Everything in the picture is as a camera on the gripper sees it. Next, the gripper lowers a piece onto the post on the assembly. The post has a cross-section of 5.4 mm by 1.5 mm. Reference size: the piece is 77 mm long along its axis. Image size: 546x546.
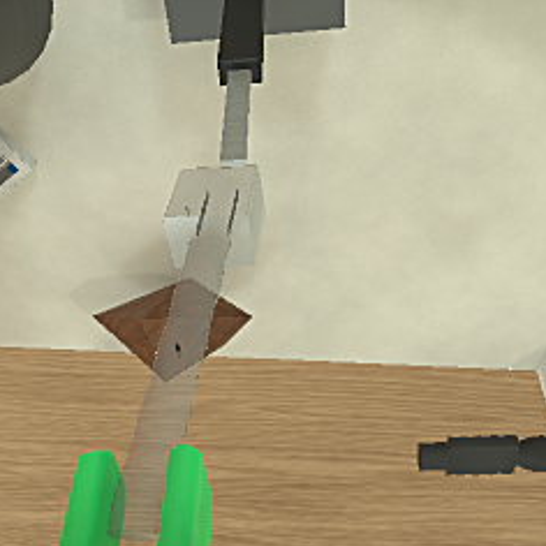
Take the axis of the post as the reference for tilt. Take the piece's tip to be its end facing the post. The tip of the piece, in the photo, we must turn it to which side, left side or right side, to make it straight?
left
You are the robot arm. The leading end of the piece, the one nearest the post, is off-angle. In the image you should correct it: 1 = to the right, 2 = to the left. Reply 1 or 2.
2
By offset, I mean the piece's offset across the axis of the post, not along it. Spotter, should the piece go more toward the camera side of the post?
No
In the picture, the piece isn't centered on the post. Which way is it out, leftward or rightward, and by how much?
Leftward, 1 mm
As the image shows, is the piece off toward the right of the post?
No
